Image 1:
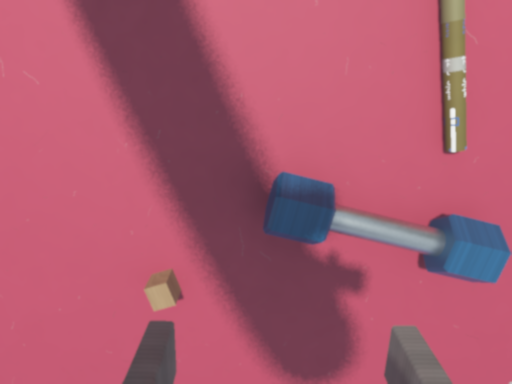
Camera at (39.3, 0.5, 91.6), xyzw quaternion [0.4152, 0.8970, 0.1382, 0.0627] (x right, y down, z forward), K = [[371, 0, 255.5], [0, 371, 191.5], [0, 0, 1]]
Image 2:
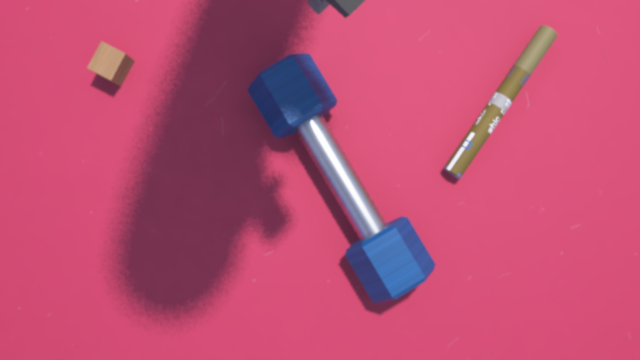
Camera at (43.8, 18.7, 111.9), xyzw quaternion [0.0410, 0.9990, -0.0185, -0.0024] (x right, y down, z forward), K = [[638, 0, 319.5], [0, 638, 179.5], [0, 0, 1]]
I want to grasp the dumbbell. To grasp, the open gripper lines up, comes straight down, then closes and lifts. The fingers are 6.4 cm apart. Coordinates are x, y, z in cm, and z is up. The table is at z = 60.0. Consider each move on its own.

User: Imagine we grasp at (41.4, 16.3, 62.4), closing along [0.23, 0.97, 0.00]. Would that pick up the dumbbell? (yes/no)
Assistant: no

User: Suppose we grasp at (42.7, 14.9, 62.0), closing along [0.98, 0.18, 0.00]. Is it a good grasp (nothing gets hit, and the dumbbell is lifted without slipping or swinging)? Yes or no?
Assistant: No
